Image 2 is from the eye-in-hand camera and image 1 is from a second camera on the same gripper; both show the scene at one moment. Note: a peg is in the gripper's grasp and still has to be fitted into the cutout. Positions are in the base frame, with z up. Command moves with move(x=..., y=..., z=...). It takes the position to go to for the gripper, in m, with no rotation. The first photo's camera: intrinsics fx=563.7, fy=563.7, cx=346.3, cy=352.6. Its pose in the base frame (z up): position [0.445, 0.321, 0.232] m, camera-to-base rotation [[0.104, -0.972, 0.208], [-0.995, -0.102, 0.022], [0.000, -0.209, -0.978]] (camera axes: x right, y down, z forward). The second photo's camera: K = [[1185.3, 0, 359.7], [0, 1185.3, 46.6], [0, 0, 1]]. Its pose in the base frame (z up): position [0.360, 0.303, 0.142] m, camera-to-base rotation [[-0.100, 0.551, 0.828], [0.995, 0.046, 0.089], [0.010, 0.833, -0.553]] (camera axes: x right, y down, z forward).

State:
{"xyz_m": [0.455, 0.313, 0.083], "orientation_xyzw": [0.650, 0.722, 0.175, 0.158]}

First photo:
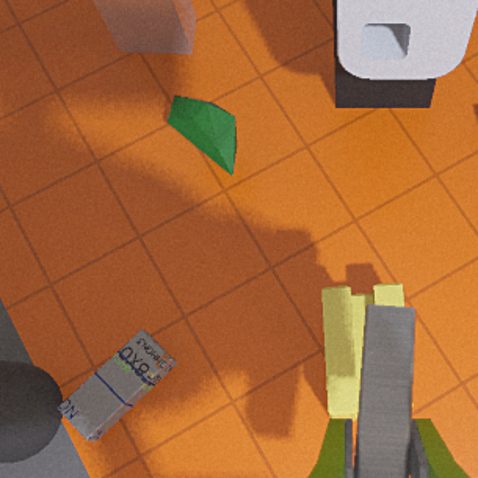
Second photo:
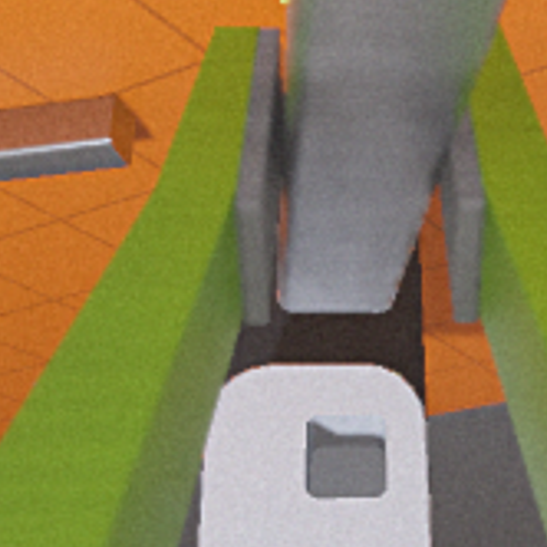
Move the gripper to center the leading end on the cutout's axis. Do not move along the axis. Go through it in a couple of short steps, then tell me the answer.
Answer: Now at [0.455, 0.313, 0.083]
Move by [0.000, 0.000, 0.001]
x: 0.455 + 0.000 = 0.455
y: 0.313 + 0.000 = 0.313
z: 0.083 + 0.001 = 0.084
Final answer: move(x=0.455, y=0.313, z=0.084)

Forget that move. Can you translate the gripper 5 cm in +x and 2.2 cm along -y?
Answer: move(x=0.505, y=0.291, z=0.083)
